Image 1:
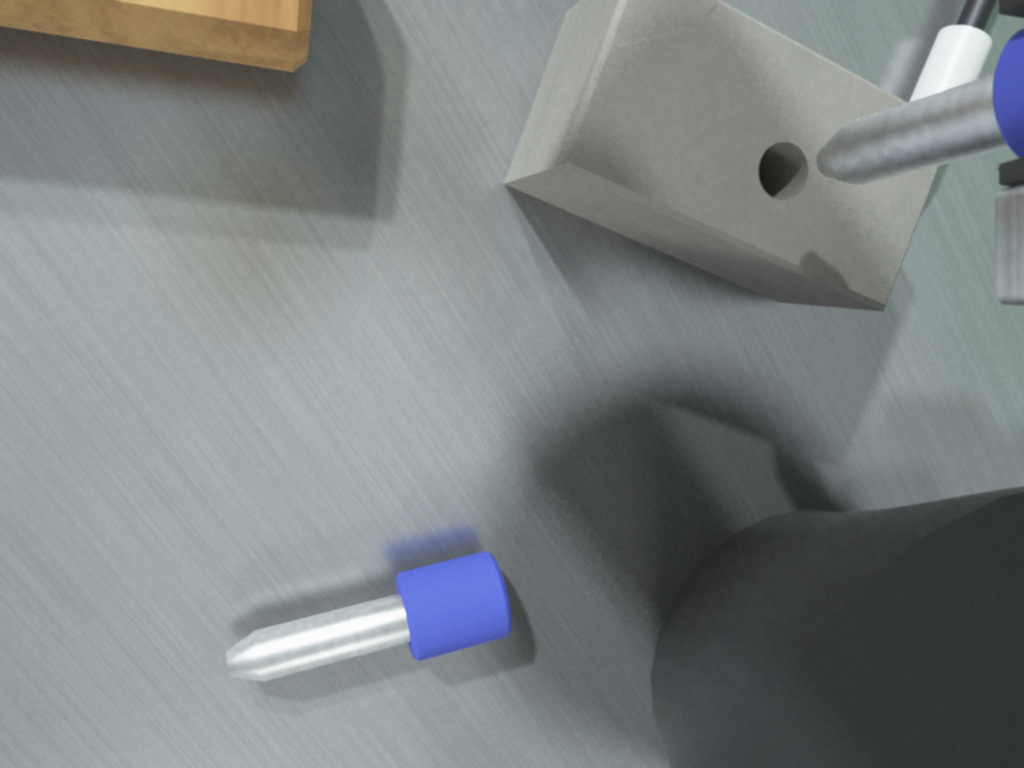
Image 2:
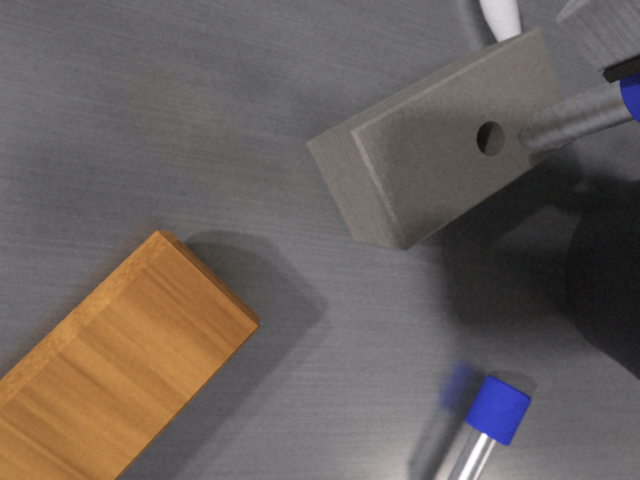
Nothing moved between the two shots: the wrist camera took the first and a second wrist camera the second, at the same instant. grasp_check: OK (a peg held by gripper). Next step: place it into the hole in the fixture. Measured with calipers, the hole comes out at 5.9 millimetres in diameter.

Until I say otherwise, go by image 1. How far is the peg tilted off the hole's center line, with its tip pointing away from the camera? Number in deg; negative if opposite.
-10

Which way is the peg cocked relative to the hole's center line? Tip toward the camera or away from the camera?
toward

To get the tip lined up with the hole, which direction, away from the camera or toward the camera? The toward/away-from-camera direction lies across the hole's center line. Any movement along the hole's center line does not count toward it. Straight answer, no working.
away

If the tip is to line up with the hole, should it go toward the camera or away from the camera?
away

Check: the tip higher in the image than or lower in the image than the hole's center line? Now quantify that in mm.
higher, 0.1 mm

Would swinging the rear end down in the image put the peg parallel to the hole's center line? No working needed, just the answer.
yes

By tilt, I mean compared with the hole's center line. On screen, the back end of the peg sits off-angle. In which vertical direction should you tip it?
Down
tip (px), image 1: (827, 161)
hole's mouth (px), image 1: (783, 171)
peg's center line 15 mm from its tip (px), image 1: (973, 119)
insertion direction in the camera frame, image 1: [-0.27, -0.13, 0.95]
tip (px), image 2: (524, 138)
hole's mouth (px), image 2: (490, 138)
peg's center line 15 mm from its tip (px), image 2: (610, 104)
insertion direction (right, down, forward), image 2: [-0.36, -0.09, 0.93]
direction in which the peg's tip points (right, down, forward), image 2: [-0.37, 0.10, 0.92]
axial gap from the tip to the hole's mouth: 8.5 mm
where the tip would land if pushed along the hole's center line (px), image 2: (488, 142)
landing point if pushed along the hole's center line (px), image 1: (776, 170)

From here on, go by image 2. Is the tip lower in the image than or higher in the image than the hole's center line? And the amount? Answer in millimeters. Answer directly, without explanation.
lower, 0.6 mm

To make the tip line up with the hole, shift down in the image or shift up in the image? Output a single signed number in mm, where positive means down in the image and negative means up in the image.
-0.6
